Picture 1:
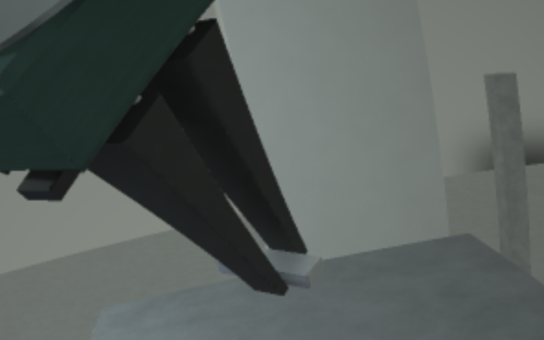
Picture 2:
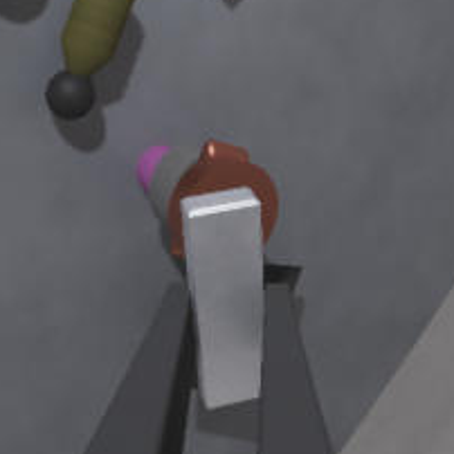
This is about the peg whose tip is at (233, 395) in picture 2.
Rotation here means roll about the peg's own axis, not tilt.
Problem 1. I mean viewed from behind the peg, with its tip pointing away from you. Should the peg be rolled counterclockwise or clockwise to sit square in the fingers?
Clockwise
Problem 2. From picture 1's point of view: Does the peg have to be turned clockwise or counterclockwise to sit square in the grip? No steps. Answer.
Counterclockwise
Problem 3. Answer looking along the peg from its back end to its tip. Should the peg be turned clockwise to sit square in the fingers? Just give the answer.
Yes
